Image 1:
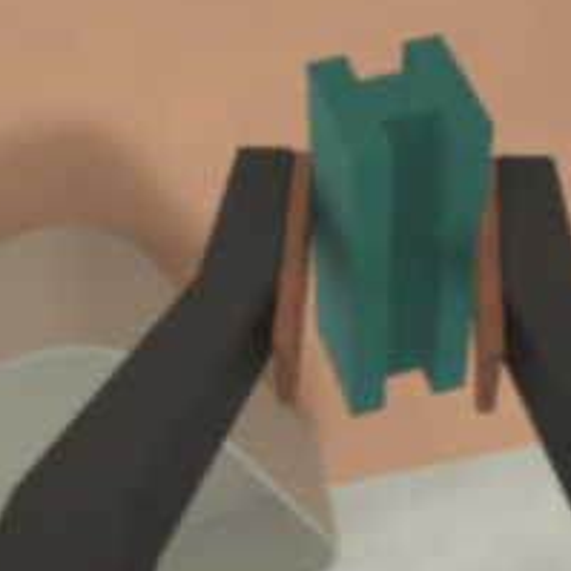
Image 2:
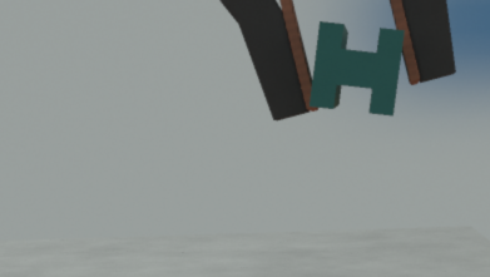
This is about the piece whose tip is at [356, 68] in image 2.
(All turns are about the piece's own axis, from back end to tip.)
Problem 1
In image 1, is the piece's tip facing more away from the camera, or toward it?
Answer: Away
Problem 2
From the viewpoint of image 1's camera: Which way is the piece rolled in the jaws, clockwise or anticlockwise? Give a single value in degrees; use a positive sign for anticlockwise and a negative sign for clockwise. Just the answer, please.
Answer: 21
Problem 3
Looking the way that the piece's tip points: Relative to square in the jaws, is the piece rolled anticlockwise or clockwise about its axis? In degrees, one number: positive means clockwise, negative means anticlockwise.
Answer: -21
